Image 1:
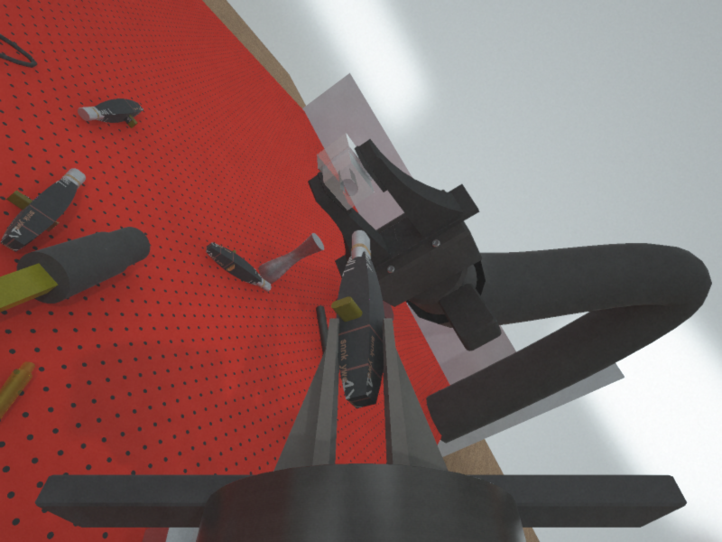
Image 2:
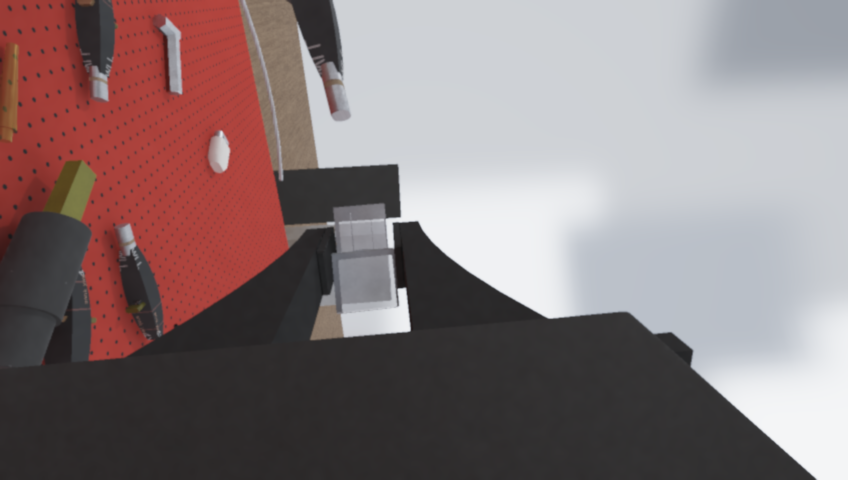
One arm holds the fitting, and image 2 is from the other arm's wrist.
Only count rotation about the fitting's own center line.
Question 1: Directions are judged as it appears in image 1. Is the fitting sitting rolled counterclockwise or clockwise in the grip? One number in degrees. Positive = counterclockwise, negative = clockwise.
27

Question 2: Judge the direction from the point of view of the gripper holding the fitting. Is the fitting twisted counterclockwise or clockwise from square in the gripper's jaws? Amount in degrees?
27° counterclockwise

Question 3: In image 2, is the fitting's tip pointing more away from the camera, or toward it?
toward

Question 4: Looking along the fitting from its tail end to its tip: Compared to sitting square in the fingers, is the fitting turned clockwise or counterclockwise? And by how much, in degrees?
27° counterclockwise

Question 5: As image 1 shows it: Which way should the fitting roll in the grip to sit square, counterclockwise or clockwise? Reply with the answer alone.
clockwise
